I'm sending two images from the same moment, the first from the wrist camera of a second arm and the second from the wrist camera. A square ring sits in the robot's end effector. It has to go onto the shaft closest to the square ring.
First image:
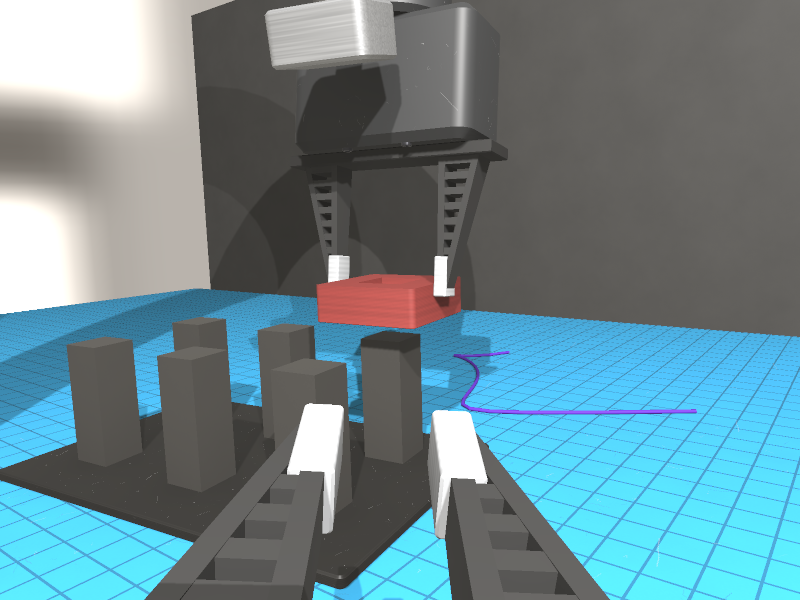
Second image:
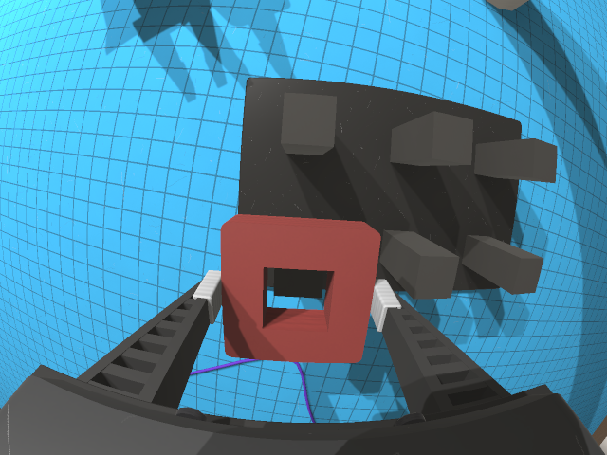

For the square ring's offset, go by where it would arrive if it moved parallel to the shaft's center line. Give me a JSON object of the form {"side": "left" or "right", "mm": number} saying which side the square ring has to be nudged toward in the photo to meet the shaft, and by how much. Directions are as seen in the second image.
{"side": "right", "mm": 1.0}
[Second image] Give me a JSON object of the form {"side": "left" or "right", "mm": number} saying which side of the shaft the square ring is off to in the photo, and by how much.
{"side": "left", "mm": 1.0}
